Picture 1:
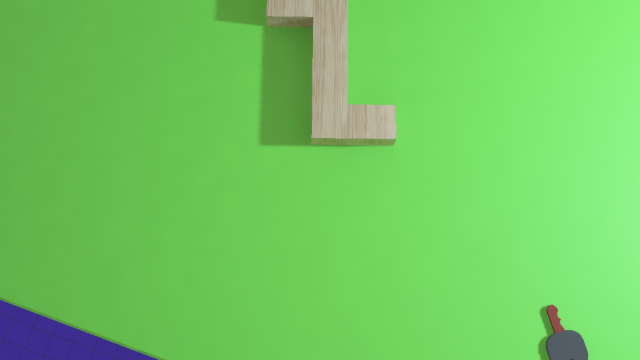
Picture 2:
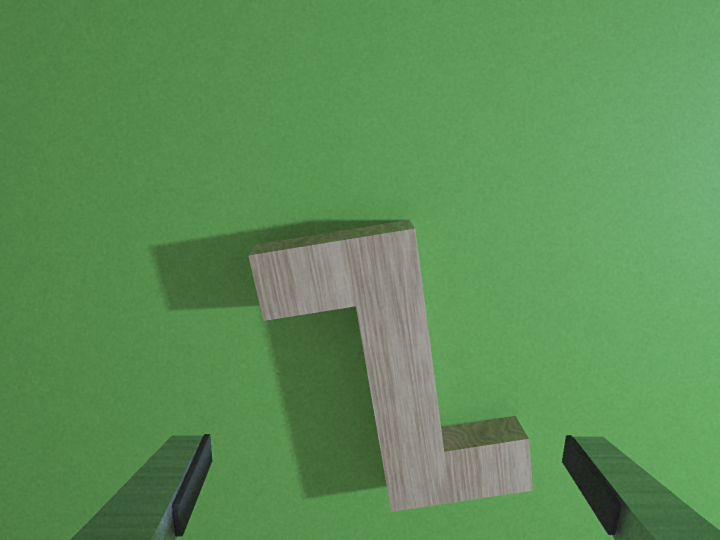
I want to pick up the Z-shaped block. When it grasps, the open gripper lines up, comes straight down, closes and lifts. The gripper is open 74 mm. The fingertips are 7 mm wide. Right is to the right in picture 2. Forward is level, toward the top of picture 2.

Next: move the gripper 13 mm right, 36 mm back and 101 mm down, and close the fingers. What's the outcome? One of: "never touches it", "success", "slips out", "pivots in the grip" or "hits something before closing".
success

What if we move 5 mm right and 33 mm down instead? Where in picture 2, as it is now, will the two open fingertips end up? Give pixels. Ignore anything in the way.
[260, 371] and [530, 373]

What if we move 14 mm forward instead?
[206, 388] and [570, 390]

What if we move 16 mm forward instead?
[205, 377] and [572, 380]

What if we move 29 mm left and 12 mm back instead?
[79, 499] and [424, 498]

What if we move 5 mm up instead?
[205, 463] and [573, 464]

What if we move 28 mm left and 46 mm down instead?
[157, 351] and [407, 353]
